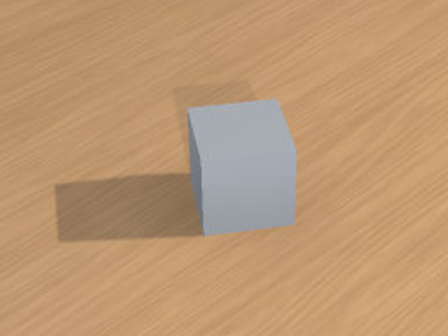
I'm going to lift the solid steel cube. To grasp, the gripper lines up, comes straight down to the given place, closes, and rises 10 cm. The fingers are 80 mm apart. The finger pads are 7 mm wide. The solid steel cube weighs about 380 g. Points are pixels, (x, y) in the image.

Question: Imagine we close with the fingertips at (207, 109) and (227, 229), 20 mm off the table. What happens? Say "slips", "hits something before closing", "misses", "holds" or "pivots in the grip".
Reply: holds
